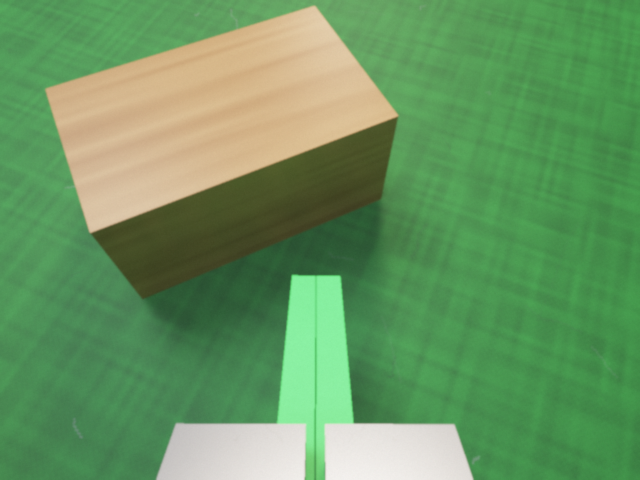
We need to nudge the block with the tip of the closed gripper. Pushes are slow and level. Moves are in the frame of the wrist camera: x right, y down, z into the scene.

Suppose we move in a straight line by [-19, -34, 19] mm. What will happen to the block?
It slides along with almost no turn.
